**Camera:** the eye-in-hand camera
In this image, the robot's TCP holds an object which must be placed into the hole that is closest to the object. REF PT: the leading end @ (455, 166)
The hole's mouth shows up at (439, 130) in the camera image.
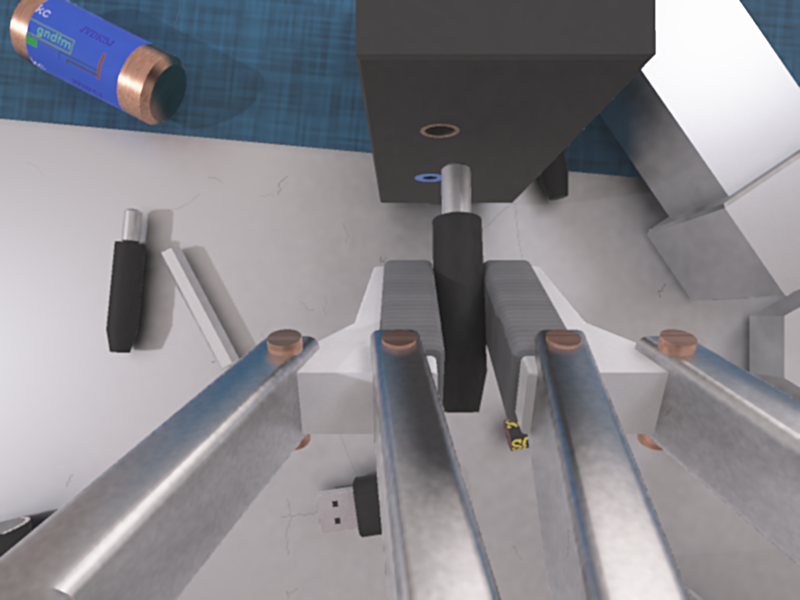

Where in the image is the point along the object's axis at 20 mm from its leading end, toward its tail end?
(458, 267)

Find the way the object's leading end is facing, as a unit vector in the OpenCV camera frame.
[0.00, -0.97, 0.23]

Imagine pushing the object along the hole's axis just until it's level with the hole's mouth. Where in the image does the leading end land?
(455, 131)

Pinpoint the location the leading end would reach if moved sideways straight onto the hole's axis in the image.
(440, 166)

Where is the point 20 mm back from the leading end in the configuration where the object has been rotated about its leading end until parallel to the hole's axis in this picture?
(455, 271)

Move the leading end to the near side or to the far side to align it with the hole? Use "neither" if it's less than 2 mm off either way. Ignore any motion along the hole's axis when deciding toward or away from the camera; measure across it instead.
neither

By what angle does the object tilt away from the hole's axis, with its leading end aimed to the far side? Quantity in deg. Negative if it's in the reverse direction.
11

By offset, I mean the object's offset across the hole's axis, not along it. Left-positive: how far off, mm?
-3.0 mm

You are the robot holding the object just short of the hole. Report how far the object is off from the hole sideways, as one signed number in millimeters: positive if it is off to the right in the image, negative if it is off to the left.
+3.0 mm

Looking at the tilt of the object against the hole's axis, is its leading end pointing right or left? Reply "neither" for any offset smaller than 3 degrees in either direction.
neither

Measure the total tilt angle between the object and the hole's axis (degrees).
11
